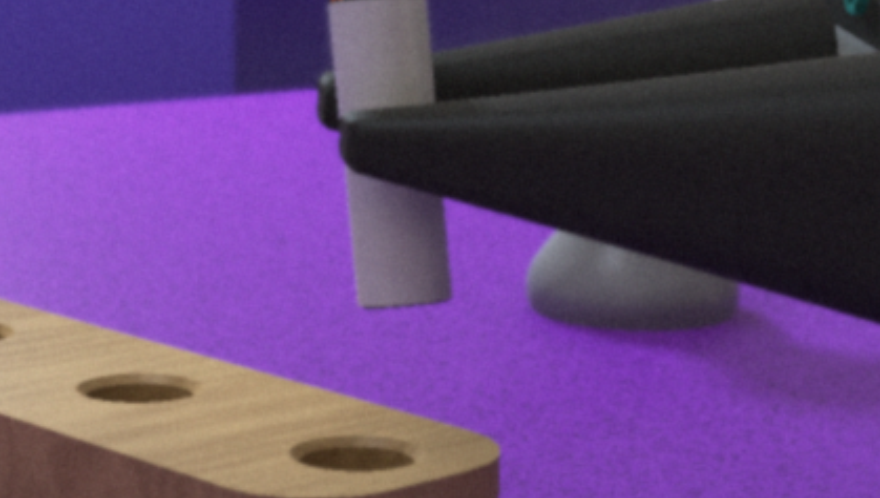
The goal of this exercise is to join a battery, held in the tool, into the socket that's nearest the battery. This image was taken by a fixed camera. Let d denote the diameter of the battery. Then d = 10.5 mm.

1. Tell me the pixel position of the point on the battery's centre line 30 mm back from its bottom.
[379, 29]

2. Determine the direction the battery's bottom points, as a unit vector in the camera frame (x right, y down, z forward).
[0.07, 0.99, 0.15]

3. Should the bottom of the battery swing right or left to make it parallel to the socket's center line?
Left

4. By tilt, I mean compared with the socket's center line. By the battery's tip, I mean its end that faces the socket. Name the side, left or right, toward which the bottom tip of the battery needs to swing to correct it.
left

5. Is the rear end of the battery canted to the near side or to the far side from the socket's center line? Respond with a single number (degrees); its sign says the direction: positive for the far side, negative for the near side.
+9

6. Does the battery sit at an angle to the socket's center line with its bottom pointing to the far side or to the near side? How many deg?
Near side, 9 degrees

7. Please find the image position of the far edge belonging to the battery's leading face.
[406, 301]

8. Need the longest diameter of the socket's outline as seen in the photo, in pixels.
117 px

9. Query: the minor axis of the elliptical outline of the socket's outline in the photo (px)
31 px

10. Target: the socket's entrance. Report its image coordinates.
[357, 453]

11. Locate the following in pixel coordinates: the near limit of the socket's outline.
[356, 468]

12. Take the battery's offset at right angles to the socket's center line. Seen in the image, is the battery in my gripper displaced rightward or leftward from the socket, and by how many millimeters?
Rightward, 5.3 mm

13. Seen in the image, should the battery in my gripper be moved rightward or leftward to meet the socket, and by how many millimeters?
Leftward, 5.3 mm

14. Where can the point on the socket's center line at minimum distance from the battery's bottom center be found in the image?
[357, 304]

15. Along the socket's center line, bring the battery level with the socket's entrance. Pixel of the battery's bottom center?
[404, 452]

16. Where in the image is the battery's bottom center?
[406, 304]

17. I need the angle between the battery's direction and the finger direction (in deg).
97 degrees

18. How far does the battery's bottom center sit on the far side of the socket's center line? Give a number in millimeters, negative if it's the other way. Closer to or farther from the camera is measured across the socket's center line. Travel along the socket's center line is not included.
+0.6

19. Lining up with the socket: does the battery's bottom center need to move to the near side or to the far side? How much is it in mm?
Near side, 0.6 mm
